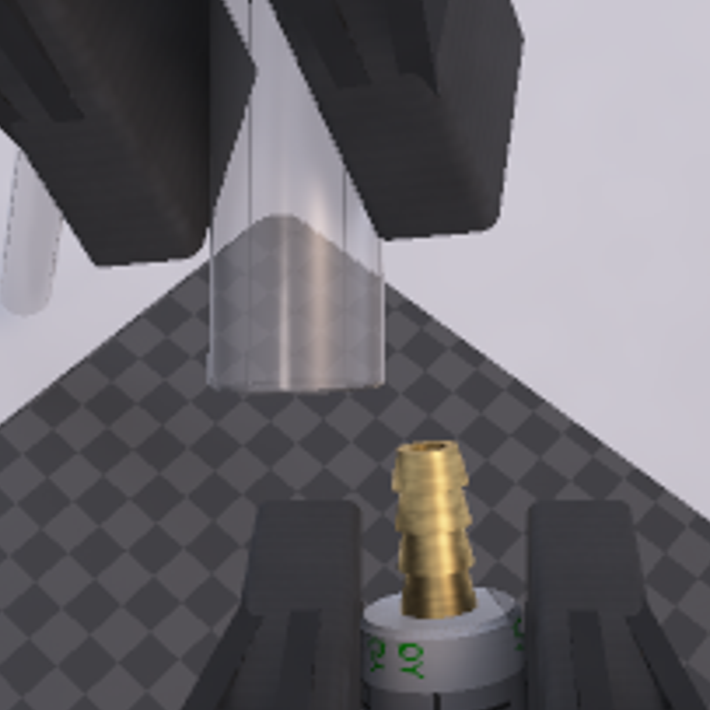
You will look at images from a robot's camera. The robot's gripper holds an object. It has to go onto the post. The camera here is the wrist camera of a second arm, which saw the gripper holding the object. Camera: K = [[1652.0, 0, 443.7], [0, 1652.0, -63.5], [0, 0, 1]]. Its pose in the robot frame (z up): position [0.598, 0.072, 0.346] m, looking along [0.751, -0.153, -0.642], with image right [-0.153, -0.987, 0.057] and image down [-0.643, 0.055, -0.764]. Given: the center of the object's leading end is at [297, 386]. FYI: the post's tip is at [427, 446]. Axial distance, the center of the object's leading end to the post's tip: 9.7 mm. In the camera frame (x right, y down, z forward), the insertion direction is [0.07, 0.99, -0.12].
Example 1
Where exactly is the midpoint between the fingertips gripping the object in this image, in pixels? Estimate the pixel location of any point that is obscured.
[314, 149]
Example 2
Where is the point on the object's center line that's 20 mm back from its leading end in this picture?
[297, 109]
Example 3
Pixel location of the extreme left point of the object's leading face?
[209, 388]
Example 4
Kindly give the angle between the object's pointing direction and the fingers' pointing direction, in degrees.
49 deg
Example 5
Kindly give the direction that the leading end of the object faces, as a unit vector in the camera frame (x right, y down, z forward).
[0.02, 0.98, -0.18]
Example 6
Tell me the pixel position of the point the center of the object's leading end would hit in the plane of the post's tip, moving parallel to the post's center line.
[305, 525]
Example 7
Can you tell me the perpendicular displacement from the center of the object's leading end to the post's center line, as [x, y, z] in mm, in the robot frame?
[17.0, -12.3, -18.6]
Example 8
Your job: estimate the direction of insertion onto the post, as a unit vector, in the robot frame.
[-0.74, 0.00, -0.68]
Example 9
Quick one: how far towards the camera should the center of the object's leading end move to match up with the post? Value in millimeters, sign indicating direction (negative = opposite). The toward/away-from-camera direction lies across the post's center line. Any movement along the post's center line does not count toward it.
-26.2
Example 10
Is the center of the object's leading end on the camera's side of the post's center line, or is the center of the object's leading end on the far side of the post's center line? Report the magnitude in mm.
camera's side, 26.2 mm
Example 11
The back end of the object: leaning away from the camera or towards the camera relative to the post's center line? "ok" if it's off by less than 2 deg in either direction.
away
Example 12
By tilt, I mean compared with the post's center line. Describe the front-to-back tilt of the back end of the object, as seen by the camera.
Leaning away from the camera
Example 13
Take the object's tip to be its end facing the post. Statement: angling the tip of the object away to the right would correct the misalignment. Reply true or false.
true
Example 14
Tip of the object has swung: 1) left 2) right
1
